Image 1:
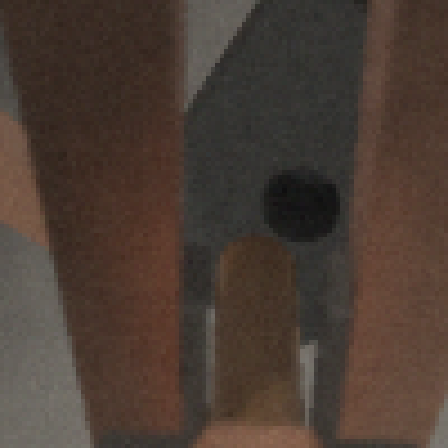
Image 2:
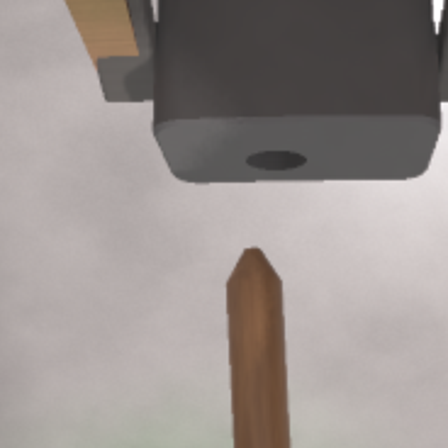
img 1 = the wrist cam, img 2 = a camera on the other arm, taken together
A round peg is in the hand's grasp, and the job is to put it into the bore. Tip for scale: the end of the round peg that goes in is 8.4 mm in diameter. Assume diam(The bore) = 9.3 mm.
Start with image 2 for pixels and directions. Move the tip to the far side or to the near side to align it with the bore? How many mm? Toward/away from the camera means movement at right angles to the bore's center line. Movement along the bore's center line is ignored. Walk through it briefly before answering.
Image 2: tip at (252, 248), bore at (276, 160)
Image 1: tip at (256, 256), bore at (301, 205)
Let g be the gap along the axis, d the offset away from image 2's camera, and s the offset to the right in image 2
s ≈ -3.7 mm
In image 2 it looks 13.0 mm out along the axis: 0.94 g + 0.33 d = 13.0
In image 1 it looks -3.3 mm across the axis (right is positive): 0.93 d + 0.37 s = -3.3
Solving: g = 14.6 mm, d = -2.1 mm
=> 2.1 mm to the far side
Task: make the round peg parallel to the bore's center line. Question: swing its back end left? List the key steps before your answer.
Tip at (252, 248)
20 mm back along its center line: (259, 384)
If it were straight, that would be at (252, 383)
The difference has a component of 5.9 px right
At about 6.86 px/mm, that's 5.9 / 6.86 = 0.9 mm
Its back end leans asin(0.9 / 20) = 3° that way, so its tip points left
=> yes
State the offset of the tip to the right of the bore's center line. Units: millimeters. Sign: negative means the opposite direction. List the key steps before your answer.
Tip at (252, 248), bore at (276, 160)
Gap along the axis ≈ 14.6 mm
Pushed straight in, it lands at (252, 156)
Its miss has a component of 24.0 px left
Scale that way ≈ 6.56 px/mm
Offset = 24.0 / 6.56 = 3.7 mm
=> -3.7
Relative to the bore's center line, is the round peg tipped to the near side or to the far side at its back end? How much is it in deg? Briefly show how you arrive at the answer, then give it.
If it were straight, the round peg would be seen about 76° from end-on
It's seen about 81° from end-on
Its back end leans 81 - 76 = 5° to the far side, so its tip points to the near side
=> 5 degrees to the far side
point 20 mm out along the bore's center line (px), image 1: (287, 257)
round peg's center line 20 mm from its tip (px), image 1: (256, 321)
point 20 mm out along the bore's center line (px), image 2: (277, 287)
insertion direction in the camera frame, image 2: [-0.01, -0.99, 0.11]
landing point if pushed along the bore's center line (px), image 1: (268, 218)
